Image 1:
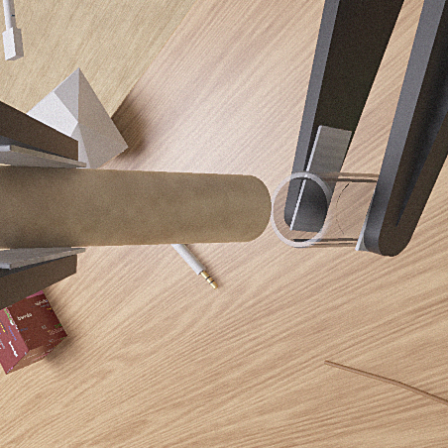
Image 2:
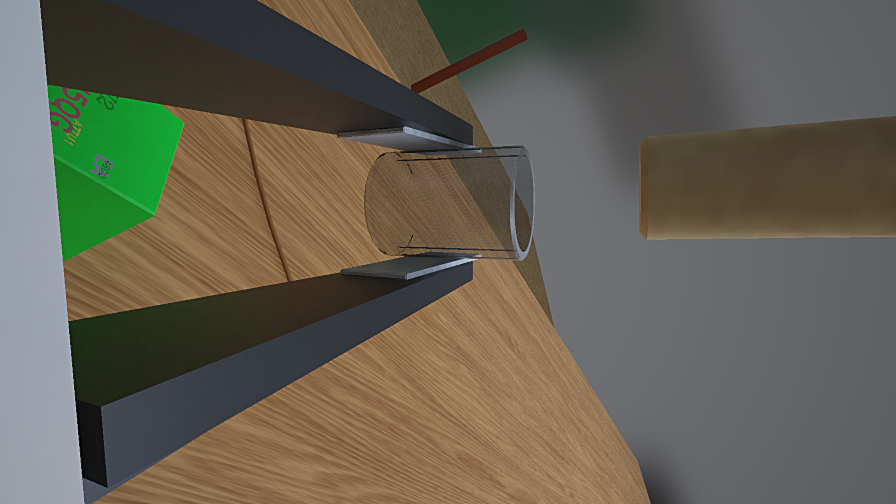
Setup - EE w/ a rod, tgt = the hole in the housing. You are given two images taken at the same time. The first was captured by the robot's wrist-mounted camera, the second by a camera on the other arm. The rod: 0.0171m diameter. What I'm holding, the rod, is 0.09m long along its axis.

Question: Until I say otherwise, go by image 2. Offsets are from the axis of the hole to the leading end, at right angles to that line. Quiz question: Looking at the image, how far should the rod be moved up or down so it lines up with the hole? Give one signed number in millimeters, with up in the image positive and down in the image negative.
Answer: -2.4 mm

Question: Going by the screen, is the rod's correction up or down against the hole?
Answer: The correction is down on the screen.

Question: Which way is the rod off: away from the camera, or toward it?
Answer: toward

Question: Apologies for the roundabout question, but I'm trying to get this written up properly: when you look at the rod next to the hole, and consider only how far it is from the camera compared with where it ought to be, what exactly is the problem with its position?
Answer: It's too close to the camera

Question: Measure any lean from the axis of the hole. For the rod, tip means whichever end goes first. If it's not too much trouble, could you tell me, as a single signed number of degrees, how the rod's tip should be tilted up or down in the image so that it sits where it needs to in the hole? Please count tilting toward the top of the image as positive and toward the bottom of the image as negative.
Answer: +2°
